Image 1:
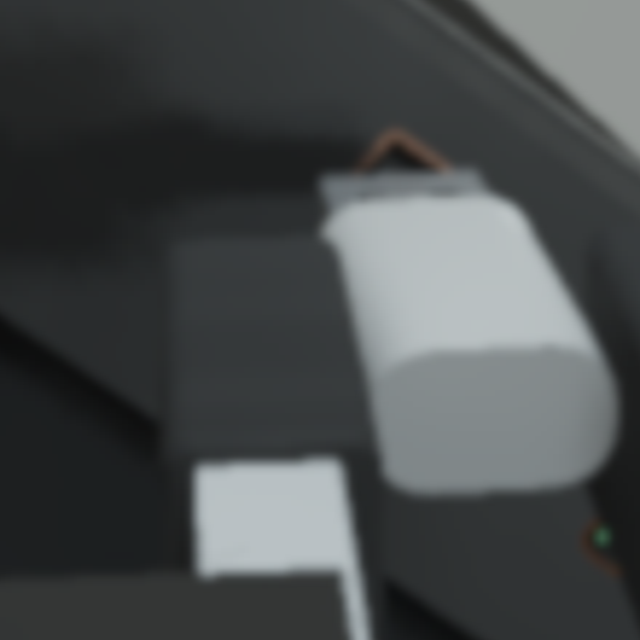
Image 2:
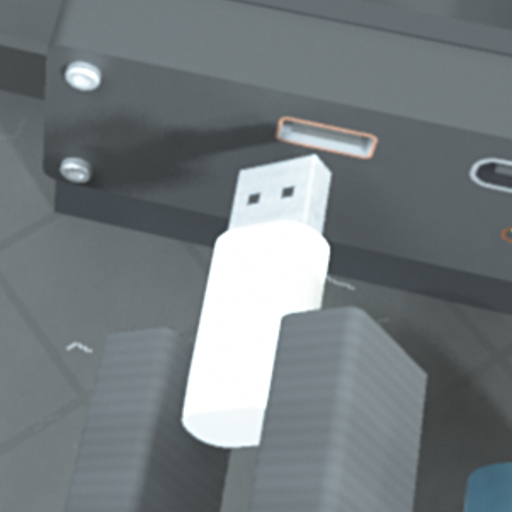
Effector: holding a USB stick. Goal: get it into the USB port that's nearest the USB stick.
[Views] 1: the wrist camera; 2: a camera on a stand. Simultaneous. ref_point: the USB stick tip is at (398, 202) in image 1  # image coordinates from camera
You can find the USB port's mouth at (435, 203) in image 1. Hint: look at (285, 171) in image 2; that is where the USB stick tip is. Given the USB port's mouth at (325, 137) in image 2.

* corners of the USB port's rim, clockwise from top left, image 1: (393, 133), (517, 224), (477, 272), (353, 183)
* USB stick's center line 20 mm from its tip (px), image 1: (440, 299)
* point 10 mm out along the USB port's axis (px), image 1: (452, 253)
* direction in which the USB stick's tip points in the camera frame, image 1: [-0.09, -0.18, 0.98]
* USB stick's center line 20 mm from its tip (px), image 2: (263, 295)
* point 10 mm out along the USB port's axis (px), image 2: (316, 198)
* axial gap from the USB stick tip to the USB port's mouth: 6.8 mm
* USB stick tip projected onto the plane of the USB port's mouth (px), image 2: (292, 130)
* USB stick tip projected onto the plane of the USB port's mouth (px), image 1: (389, 170)
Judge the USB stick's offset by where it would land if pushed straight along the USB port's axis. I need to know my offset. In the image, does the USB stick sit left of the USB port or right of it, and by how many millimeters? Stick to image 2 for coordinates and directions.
Left of it, 4.7 mm
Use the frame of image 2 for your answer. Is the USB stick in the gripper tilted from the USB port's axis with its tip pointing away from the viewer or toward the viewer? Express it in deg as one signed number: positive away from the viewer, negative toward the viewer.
3
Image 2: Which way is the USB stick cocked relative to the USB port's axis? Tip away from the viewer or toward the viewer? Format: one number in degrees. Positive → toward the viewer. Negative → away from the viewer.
-3
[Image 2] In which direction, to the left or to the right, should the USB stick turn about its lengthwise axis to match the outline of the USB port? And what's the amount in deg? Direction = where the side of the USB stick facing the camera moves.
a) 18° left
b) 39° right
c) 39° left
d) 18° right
b
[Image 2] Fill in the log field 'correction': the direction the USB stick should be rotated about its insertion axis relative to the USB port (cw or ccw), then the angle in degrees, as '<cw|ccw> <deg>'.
cw 39
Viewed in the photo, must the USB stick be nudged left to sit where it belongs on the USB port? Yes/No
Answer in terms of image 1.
No
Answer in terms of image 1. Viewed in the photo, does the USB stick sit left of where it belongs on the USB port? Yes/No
Yes
